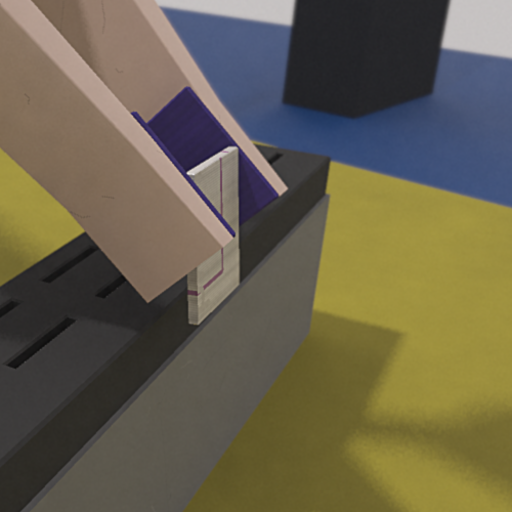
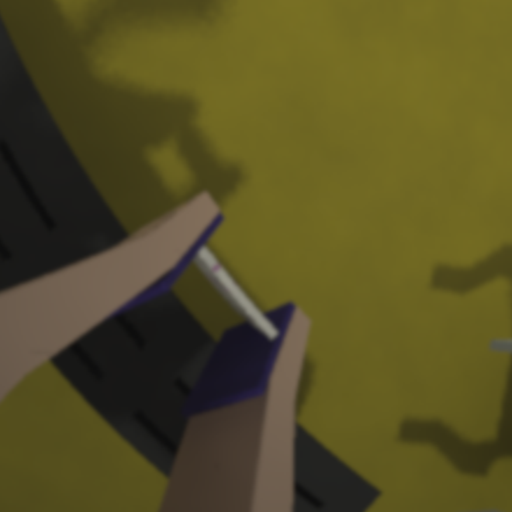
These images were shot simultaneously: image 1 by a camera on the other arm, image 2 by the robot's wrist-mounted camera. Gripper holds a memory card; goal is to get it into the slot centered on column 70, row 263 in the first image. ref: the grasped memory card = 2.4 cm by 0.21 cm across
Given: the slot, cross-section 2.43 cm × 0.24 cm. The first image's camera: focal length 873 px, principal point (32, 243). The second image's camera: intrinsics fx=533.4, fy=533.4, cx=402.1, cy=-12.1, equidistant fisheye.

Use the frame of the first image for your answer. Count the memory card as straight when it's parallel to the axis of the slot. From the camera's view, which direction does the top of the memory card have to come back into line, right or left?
Right
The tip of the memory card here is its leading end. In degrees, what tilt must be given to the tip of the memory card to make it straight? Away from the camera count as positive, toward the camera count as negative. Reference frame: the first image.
+4°
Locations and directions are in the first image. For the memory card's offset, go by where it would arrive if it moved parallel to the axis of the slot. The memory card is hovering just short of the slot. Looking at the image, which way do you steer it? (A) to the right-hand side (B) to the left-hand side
B
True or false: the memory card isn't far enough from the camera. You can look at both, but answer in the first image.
True
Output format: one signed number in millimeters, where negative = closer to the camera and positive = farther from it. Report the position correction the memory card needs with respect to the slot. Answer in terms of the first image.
23
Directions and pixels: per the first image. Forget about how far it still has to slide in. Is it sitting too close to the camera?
Yes
